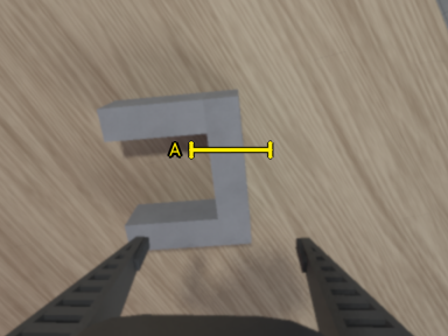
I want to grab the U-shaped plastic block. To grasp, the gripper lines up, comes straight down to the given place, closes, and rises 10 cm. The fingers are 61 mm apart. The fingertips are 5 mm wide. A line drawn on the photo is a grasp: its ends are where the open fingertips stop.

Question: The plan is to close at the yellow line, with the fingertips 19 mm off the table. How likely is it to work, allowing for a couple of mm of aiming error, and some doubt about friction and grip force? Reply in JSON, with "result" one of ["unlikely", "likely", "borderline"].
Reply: {"result": "likely"}
